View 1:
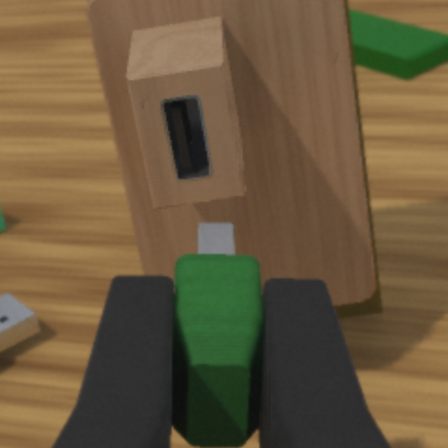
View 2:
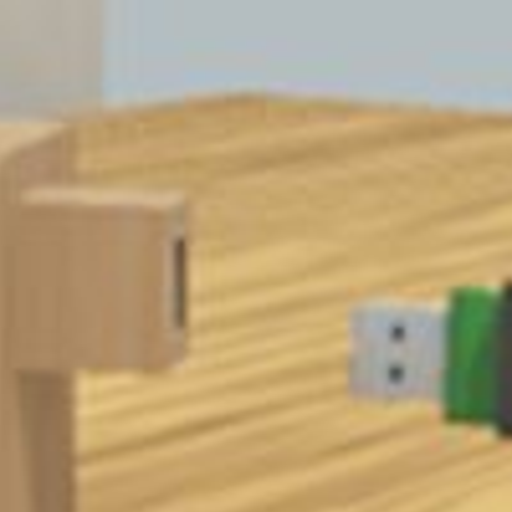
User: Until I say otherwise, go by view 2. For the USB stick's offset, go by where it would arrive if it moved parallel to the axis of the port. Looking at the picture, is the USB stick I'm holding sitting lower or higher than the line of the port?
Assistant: lower
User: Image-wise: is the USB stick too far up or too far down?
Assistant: Too far down
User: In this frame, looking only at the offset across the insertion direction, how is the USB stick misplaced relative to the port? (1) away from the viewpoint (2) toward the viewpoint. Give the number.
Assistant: 1
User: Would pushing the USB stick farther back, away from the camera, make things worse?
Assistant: Yes
